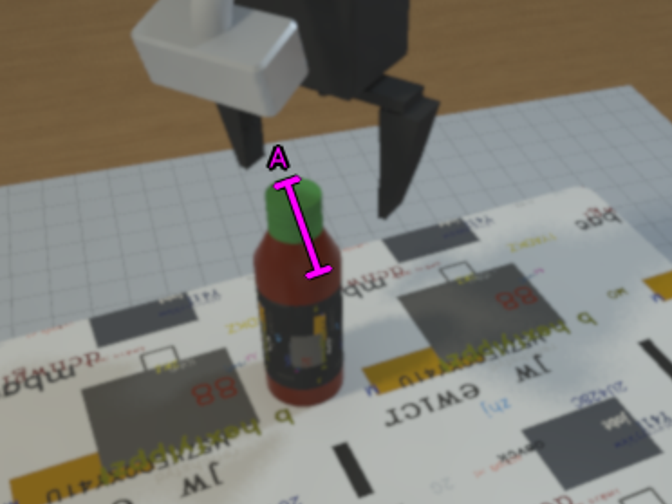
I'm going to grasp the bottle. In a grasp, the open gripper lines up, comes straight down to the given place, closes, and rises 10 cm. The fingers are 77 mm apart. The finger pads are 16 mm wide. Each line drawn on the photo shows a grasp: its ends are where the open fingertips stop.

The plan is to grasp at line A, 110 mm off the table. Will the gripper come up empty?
No
